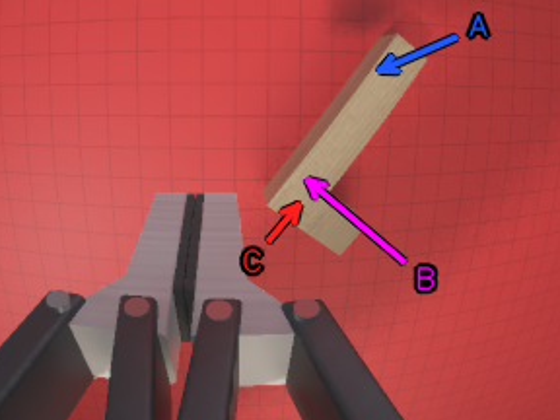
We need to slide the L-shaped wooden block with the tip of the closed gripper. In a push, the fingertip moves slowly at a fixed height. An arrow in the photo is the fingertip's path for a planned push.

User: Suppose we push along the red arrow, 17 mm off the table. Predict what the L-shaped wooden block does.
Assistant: It slides along with almost no turn.

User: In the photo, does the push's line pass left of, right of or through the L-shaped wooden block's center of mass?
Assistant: Through it

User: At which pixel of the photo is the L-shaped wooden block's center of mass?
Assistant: (340, 148)

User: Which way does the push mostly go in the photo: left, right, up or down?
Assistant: up

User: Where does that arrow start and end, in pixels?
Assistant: From (269, 240) to (298, 205)
